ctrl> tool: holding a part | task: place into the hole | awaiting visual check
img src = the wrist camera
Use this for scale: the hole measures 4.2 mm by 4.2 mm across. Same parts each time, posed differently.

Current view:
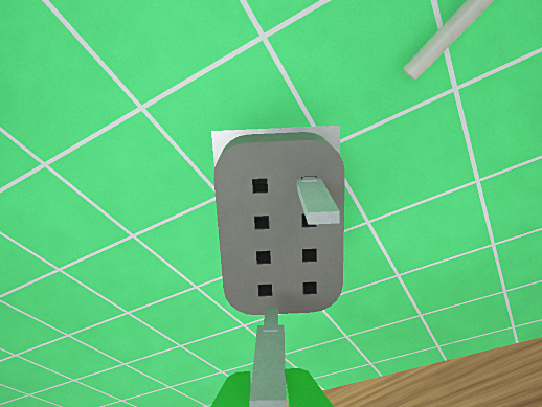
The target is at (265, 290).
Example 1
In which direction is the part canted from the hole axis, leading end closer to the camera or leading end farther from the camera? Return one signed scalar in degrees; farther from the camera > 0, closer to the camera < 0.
+7
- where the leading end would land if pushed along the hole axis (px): (270, 290)

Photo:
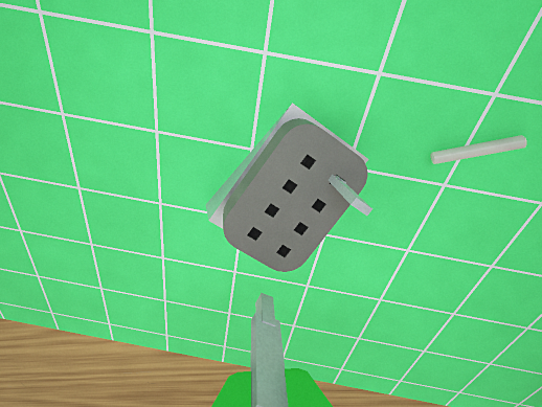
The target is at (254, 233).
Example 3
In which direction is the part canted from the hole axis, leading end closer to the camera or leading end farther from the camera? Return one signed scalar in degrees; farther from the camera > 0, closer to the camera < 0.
-2
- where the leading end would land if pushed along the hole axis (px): (252, 236)

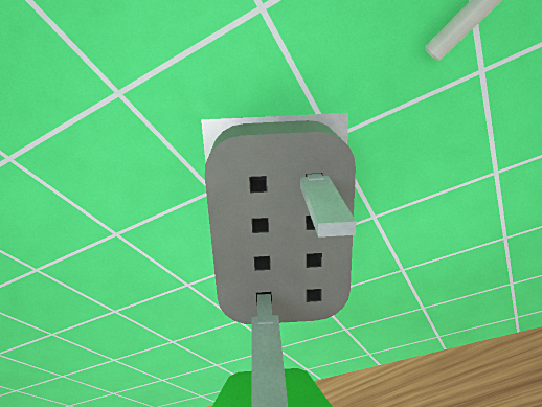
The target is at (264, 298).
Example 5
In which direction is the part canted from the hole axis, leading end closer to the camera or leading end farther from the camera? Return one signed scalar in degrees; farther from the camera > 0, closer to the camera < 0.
0
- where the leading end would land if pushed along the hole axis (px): (264, 298)

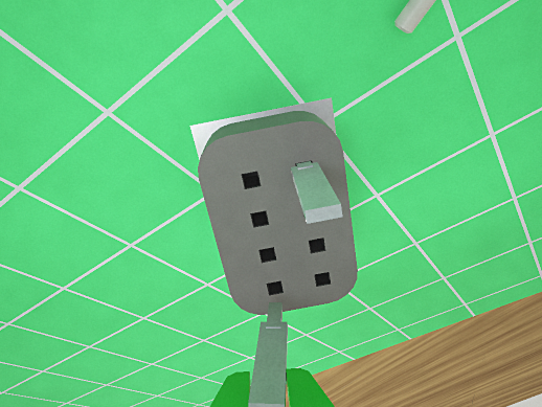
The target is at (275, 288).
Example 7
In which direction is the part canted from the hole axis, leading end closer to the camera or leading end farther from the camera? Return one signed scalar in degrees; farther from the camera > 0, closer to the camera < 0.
+8
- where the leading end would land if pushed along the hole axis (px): (274, 297)

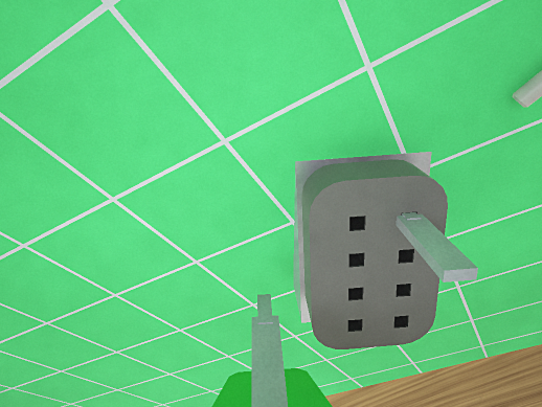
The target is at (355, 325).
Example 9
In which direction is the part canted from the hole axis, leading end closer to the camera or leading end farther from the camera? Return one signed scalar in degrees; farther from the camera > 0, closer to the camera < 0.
0
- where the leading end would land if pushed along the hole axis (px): (263, 293)

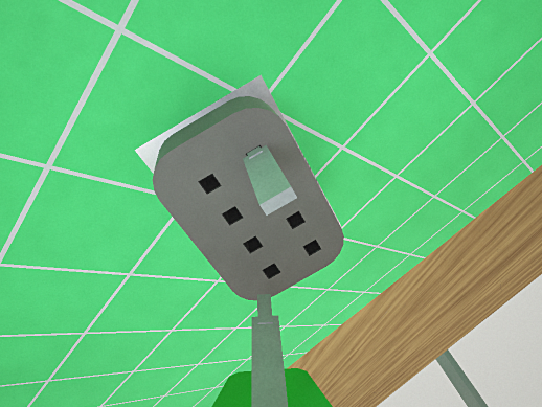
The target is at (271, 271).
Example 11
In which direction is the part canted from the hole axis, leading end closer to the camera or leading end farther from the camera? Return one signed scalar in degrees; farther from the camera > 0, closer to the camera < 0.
+6
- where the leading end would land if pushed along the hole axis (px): (259, 281)

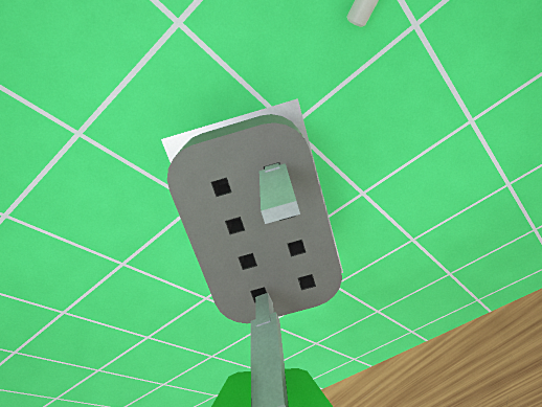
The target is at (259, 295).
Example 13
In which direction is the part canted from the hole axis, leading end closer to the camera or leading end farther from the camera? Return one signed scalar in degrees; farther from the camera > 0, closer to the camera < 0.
-1
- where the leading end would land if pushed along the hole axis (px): (264, 293)

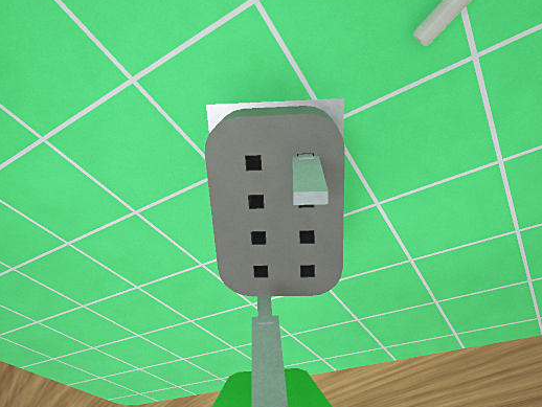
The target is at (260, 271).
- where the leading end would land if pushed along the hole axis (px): (266, 279)
